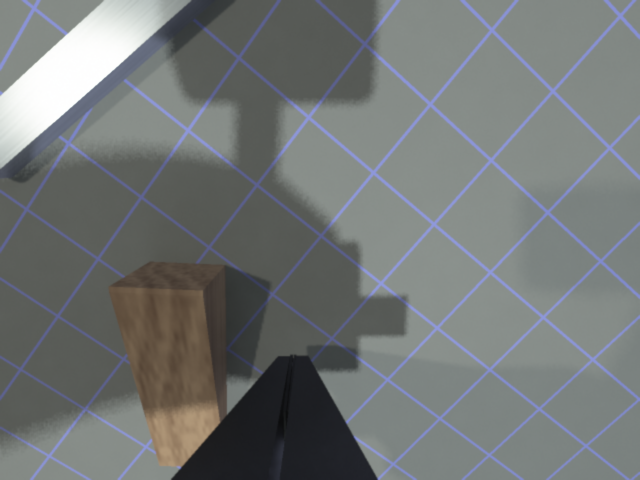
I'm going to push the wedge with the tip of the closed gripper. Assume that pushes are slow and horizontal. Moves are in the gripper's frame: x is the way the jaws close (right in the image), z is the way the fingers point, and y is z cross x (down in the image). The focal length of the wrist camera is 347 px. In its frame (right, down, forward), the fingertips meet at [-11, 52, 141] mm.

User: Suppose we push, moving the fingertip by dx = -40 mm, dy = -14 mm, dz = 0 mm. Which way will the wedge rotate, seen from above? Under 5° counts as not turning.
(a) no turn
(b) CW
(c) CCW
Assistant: c

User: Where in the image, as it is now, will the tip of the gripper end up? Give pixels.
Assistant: [192, 336]

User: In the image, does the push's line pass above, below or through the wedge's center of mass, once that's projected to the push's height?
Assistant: Above it
